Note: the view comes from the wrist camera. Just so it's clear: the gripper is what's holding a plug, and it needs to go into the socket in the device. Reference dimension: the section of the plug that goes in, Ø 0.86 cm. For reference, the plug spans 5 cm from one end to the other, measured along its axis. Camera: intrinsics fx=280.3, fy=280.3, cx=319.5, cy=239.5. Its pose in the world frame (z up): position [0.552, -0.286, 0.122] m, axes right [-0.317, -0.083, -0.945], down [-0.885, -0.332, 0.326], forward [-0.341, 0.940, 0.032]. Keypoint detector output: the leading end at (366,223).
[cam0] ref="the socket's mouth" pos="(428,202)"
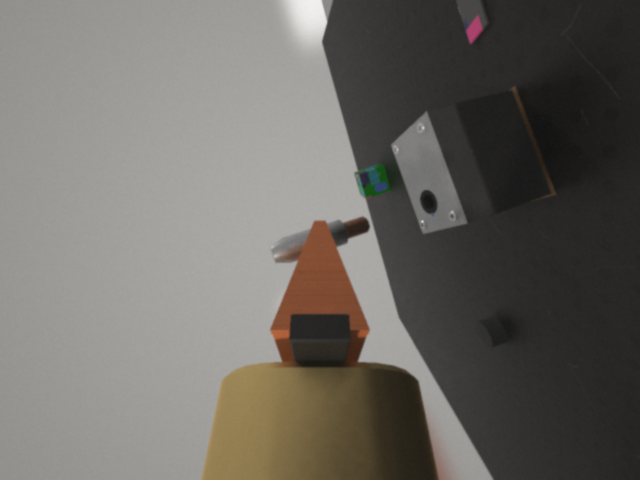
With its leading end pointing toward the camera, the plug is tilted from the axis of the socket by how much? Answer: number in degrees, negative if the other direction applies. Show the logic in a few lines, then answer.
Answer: Leading end at (366,223)
30 mm back along its center line: (312,241)
If it were straight, that would be at (312,241)
The difference has a component of 0.0 px toward the camera
At about 0.46 px/mm, that's 0.0 / 0.46 = 0.0 mm
Its rear end leans asin(0.0 / 30) = 0° that way
Answer: 0
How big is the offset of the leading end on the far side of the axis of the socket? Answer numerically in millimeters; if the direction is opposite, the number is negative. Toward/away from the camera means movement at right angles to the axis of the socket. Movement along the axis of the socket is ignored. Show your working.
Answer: Leading end at (366,223), socket at (428,202)
Gap along the axis ≈ 41.2 mm
Pushed straight in, it lands at (432,201)
Its miss has a component of 4.2 px toward the camera
Scale that way ≈ 1.18 px/mm
Offset = 4.2 / 1.18 = 3.6 mm
Answer: -3.6
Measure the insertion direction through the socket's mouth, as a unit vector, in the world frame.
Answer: [-0.11, 0.26, -0.96]
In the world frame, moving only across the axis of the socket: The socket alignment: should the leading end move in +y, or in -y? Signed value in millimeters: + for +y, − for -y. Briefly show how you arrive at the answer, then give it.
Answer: Move down in the image ≈ -0.6 mm, along [-0.94, -0.34, 0.01]
Move away from the camera ≈ 3.6 mm, along [-0.32, 0.90, 0.28]
y: -0.6 × -0.34 + 3.6 × 0.9 = 3.4 mm
Answer: 3.4
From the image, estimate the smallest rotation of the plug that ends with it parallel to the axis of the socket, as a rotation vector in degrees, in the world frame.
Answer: [0, 0, 0]
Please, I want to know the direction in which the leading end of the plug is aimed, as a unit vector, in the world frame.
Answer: [-0.11, 0.26, -0.96]
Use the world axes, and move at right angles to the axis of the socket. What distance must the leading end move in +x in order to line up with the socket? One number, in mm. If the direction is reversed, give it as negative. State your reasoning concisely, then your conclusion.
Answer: Move down in the image ≈ -0.6 mm, along [-0.94, -0.34, 0.01]
Move away from the camera ≈ 3.6 mm, along [-0.32, 0.90, 0.28]
x: -0.6 × -0.94 + 3.6 × -0.32 = -0.6 mm
Answer: -0.6
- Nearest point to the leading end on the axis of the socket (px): (363,223)
